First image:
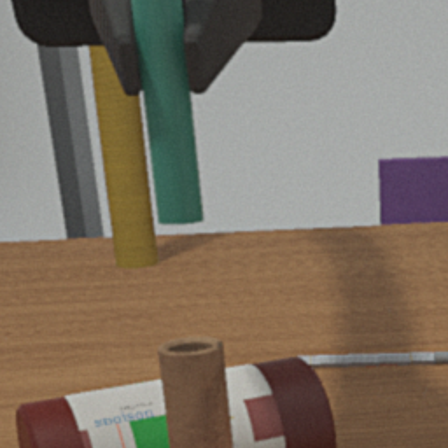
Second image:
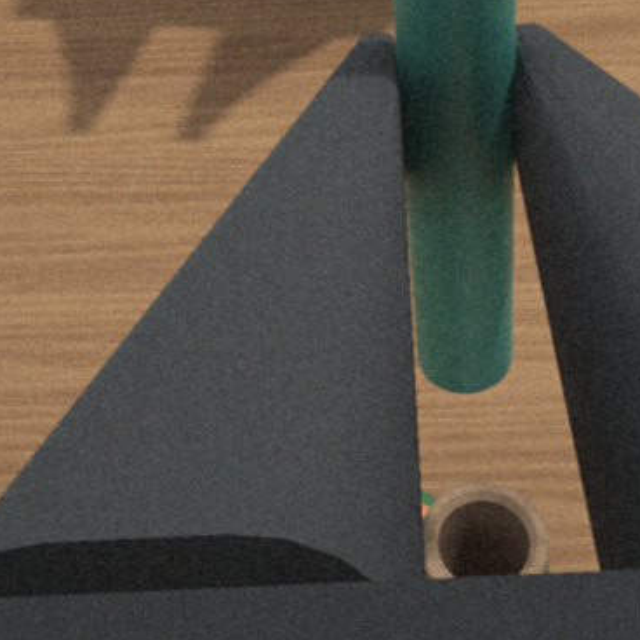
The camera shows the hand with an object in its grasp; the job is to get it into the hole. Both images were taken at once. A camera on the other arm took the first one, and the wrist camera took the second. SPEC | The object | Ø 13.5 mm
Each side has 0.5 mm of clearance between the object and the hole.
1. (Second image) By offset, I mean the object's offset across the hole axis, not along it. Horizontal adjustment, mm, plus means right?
2.2 mm
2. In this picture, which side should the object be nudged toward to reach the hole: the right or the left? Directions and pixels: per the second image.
It should be nudged toward the right.
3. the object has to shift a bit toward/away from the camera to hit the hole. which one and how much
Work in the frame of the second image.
toward, 5.5 mm
